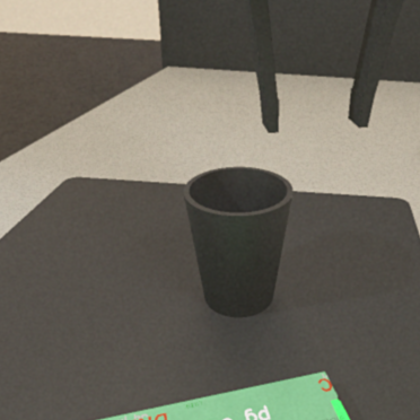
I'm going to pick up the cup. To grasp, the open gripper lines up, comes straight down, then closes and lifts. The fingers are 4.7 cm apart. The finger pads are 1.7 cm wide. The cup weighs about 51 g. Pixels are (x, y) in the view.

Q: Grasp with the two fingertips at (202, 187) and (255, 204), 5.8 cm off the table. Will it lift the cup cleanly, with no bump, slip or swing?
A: No
